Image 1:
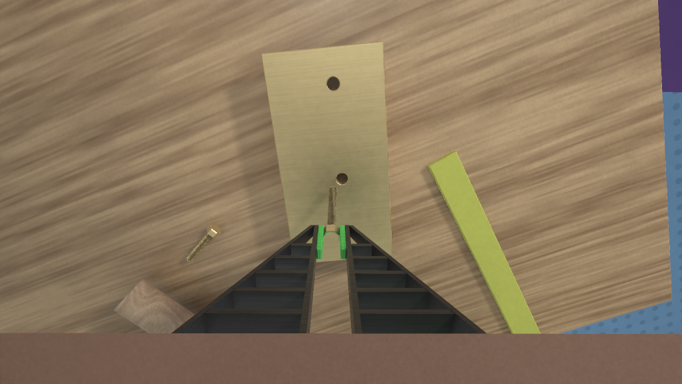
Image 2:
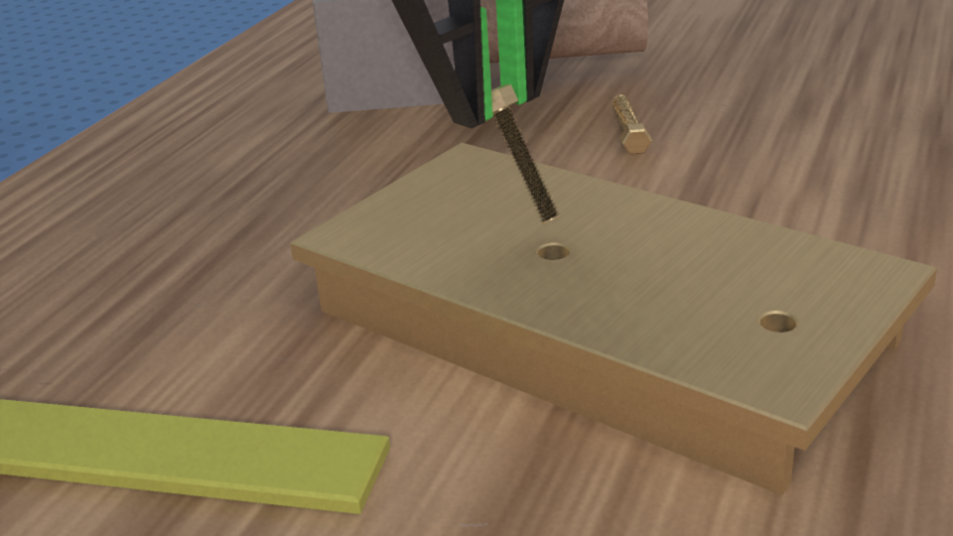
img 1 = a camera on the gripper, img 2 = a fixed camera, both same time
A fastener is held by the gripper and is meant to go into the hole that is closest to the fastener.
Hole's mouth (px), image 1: [342, 178]
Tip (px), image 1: [333, 188]
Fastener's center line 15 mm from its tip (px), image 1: [332, 215]
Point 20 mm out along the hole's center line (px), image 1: [343, 192]
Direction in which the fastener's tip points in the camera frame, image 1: [0.02, -0.78, 0.63]
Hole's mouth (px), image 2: [553, 251]
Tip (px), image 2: [551, 219]
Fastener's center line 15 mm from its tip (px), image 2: [516, 143]
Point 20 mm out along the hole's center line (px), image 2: [549, 148]
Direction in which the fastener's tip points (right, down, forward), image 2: [0.42, 0.90, 0.08]
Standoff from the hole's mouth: 3.3 mm
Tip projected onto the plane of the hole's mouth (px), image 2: [551, 235]
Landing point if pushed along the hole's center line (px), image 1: [333, 186]

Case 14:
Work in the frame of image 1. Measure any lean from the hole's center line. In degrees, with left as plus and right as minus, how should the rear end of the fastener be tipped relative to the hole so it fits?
-3°

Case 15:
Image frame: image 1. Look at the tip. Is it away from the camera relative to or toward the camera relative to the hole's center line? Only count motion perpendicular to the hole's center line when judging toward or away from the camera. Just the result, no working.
Away

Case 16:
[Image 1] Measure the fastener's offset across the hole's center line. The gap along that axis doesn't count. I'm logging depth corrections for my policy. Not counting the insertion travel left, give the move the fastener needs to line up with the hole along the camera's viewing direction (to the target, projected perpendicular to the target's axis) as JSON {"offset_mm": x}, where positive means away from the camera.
{"offset_mm": -3.7}

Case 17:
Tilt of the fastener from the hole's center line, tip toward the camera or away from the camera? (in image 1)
Toward

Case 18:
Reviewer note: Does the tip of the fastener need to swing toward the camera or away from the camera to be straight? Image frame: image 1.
The tip needs to swing 32° away from the camera.

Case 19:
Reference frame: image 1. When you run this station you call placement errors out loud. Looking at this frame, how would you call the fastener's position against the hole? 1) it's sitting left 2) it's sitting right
1

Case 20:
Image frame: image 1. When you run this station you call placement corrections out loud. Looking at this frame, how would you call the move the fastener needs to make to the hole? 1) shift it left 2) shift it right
2

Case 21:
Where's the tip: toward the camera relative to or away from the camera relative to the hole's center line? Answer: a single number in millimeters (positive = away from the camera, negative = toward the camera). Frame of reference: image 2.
5.8
